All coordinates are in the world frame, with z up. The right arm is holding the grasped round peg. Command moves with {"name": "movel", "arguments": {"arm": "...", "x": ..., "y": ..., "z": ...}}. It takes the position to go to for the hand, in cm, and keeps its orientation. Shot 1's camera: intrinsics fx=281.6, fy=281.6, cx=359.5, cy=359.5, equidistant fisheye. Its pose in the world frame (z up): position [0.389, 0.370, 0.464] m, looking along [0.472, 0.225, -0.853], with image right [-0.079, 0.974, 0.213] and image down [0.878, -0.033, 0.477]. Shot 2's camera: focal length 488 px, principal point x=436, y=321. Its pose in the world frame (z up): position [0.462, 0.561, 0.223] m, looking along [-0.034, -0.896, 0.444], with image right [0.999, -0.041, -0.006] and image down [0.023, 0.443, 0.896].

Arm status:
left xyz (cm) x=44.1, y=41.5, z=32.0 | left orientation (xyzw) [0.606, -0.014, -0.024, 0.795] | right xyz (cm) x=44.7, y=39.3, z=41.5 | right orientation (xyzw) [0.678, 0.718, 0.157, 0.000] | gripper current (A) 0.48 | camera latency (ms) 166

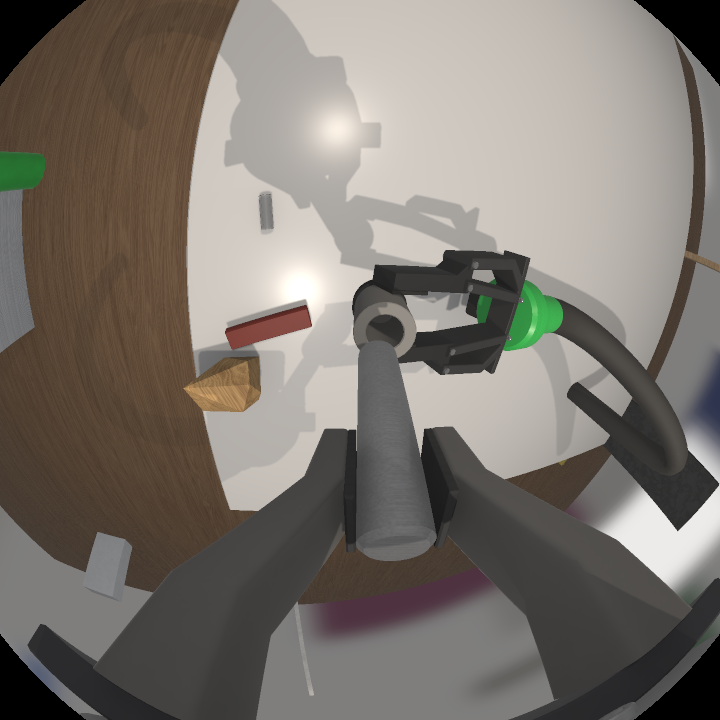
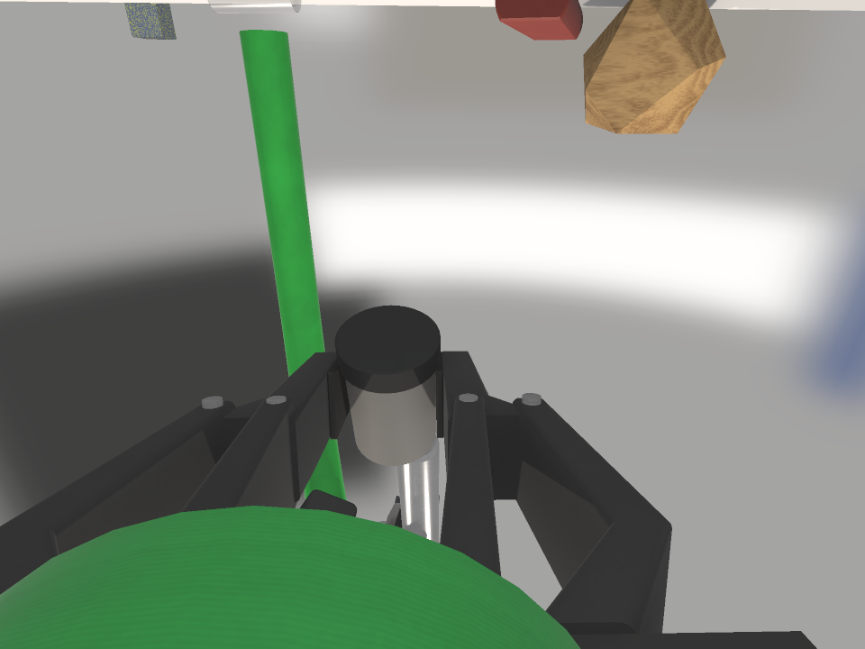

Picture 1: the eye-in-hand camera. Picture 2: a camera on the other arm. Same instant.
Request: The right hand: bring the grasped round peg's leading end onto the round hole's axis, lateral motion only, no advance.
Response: {"name": "movel", "arguments": {"arm": "right", "x": 43.9, "y": 39.6, "z": 41.6}}
